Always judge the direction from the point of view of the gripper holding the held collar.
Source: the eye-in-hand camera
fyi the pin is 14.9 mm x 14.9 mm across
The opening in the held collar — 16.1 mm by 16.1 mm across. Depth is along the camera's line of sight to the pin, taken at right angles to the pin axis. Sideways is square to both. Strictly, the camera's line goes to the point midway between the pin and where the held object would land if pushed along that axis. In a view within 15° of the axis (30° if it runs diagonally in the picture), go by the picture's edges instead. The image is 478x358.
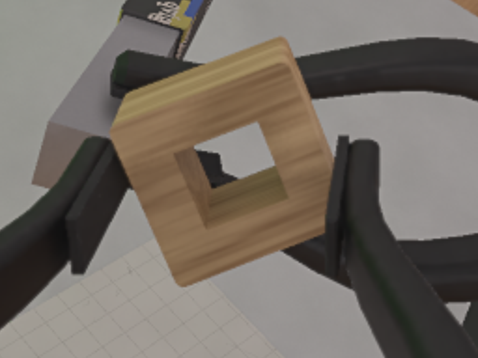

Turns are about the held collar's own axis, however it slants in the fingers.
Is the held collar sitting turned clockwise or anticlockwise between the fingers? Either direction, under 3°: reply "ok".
anticlockwise
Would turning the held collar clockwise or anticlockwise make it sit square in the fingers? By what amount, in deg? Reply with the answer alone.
clockwise, 20°
